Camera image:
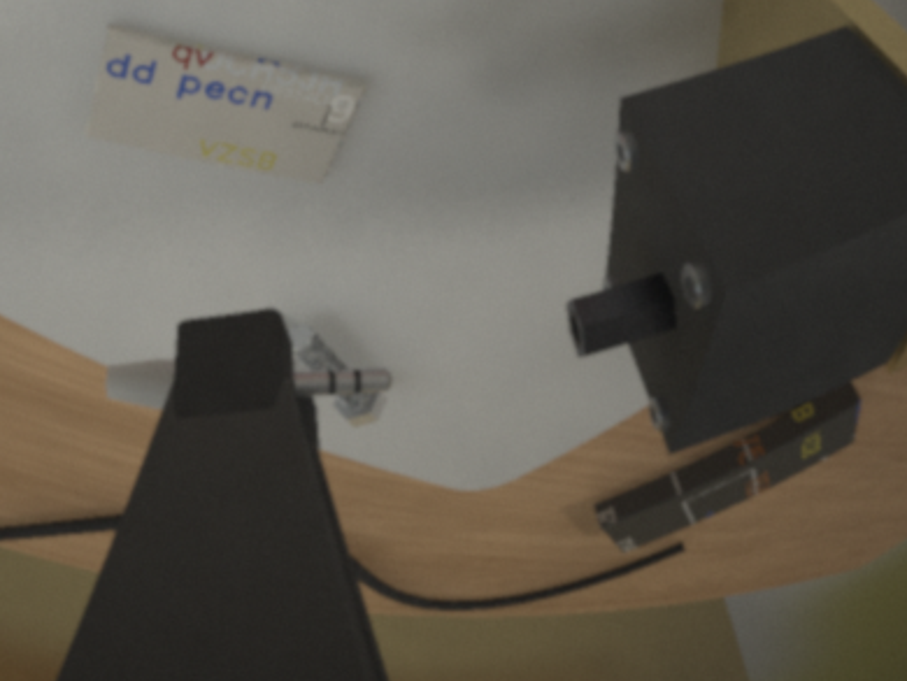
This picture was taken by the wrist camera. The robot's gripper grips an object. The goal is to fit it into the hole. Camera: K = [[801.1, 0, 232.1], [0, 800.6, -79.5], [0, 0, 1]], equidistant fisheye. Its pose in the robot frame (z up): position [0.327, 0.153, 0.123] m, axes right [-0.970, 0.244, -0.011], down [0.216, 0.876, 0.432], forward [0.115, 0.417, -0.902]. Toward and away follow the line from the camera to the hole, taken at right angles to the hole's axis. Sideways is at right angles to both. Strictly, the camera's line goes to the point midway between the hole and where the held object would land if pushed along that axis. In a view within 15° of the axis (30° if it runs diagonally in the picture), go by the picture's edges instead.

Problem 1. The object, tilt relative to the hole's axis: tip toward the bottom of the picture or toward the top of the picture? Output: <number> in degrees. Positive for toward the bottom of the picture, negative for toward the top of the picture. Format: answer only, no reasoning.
7
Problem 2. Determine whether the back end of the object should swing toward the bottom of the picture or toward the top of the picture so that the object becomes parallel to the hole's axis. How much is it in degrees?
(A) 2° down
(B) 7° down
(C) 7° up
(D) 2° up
B
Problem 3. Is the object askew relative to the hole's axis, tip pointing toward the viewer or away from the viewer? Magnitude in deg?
Away, 12°
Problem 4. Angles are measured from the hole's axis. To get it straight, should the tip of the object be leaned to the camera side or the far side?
Lean it 12° to the camera side.
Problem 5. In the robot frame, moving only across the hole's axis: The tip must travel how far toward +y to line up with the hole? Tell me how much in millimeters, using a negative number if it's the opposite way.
-2.1
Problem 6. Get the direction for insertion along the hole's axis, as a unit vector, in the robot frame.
[-1.00, 0.00, 0.00]
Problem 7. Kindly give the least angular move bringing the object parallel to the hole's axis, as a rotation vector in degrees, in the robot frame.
[0, 0, 13]
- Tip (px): (389, 379)
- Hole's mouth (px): (575, 329)
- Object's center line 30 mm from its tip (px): (172, 384)
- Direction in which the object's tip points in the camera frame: [1.00, -0.01, -0.01]
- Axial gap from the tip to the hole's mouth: 26.4 mm
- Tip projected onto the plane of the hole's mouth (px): (574, 336)
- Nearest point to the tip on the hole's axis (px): (388, 372)
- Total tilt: 13°
